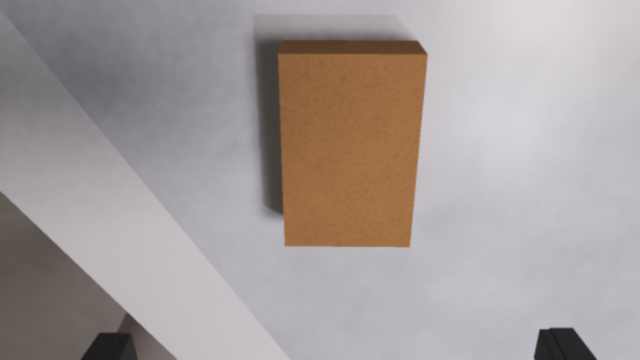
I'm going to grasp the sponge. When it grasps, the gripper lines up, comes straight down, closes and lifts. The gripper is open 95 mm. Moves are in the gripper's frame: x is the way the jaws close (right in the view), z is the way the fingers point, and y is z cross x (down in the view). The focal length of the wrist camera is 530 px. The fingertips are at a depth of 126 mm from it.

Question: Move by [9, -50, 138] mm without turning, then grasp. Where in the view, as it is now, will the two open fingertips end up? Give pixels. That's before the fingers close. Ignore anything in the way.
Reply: [239, 24] and [462, 19]

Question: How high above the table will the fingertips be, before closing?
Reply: 18 mm

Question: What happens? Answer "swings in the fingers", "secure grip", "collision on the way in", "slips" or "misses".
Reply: misses

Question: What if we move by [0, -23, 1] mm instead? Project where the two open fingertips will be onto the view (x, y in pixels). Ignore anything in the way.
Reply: [118, 266] and [550, 260]

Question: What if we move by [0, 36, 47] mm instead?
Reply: [197, 325] and [471, 322]

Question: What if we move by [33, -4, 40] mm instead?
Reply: [283, 238] and [601, 234]

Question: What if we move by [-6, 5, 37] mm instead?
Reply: [159, 269] and [471, 265]

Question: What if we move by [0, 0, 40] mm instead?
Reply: [177, 250] and [488, 246]
